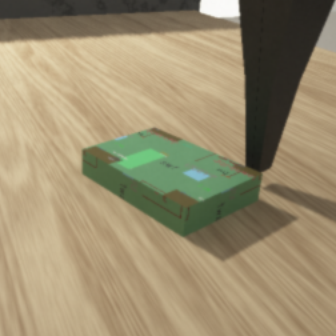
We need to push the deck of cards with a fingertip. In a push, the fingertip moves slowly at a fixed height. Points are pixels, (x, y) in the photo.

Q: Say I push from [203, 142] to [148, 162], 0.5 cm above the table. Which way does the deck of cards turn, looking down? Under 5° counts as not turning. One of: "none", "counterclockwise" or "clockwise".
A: counterclockwise
